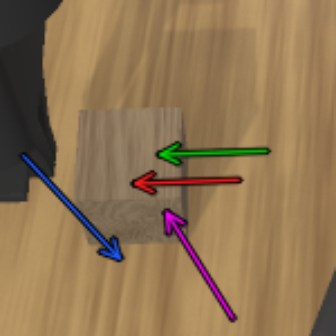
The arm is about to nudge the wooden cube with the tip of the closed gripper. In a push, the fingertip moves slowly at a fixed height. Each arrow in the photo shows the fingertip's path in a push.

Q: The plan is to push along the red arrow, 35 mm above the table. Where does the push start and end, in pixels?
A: From (239, 180) to (135, 183)

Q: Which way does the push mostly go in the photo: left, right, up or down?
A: left

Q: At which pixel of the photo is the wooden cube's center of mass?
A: (134, 177)

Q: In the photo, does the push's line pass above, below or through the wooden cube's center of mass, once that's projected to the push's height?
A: Below it

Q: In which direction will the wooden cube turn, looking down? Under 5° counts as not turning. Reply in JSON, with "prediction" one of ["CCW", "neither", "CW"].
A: {"prediction": "CW"}
